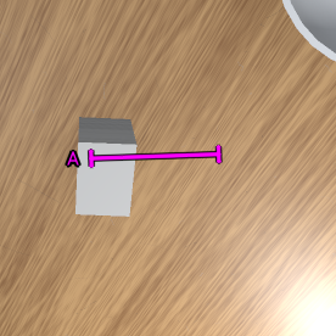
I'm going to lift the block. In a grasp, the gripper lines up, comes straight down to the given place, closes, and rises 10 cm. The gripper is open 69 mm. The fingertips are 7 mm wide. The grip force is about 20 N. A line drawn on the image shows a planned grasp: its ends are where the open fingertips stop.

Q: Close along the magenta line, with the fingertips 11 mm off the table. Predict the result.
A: A finger hits the block on the way in.
